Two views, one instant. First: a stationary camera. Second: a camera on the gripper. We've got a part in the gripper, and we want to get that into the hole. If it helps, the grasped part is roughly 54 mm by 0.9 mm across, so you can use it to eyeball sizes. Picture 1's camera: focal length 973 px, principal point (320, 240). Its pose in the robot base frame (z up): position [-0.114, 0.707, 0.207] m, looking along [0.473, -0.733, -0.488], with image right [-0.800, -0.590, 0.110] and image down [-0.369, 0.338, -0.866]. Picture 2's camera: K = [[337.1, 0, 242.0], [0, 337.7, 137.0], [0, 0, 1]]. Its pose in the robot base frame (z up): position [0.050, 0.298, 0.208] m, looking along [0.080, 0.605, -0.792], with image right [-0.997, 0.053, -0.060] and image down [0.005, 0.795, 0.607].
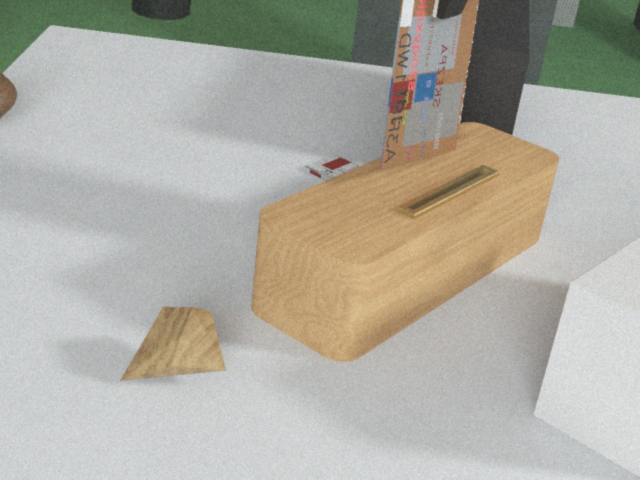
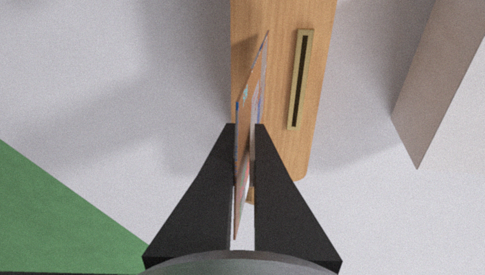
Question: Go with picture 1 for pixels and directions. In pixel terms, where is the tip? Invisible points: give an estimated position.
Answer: (419, 159)
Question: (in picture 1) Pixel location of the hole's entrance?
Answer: (451, 187)
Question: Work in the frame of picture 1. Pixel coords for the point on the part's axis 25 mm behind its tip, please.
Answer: (428, 98)
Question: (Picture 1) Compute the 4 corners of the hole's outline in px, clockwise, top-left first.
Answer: (407, 207), (485, 168), (490, 170), (413, 209)
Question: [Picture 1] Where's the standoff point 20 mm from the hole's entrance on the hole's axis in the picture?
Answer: (460, 141)
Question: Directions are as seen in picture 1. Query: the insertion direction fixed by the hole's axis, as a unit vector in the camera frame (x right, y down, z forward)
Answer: [-0.11, 0.87, 0.49]
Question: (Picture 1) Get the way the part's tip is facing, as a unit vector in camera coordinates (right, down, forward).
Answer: [-0.10, 0.93, 0.34]
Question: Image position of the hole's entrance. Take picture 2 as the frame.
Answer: (299, 85)
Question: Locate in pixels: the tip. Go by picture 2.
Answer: (265, 81)
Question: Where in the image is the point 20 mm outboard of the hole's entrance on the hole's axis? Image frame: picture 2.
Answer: (301, 104)
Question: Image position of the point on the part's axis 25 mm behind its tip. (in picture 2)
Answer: (259, 101)
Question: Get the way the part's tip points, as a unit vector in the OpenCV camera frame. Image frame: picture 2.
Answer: [0.17, -0.50, 0.85]
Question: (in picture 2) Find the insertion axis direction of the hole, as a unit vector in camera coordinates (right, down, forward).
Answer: [0.06, -0.61, 0.79]
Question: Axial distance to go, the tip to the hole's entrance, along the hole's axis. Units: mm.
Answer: 4 mm
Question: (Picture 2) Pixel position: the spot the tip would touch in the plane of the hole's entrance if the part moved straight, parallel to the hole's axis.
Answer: (265, 78)
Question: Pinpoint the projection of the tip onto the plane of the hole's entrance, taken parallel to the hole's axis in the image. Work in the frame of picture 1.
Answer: (417, 168)
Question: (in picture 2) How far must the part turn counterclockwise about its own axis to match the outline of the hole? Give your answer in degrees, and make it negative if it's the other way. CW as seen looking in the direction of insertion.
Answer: 0.0
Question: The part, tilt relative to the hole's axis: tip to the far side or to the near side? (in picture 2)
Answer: Far side
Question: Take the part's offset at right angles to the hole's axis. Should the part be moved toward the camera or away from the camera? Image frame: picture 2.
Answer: away from the camera
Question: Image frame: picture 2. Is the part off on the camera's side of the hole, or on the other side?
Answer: the camera's side
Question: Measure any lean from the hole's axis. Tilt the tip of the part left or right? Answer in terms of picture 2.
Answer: Left
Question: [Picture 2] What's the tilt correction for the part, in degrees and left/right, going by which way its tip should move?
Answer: 5.2° left
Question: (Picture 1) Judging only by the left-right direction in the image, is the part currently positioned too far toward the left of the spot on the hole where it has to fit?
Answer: Yes
